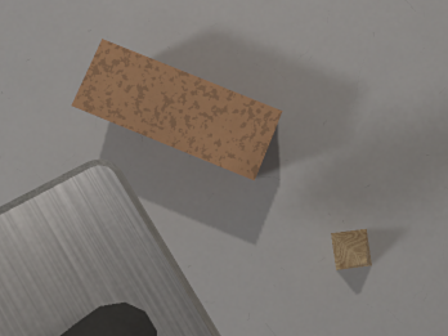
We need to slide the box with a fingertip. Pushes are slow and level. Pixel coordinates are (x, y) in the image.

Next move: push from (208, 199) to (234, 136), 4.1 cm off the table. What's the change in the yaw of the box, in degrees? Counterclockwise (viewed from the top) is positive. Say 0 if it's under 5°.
34
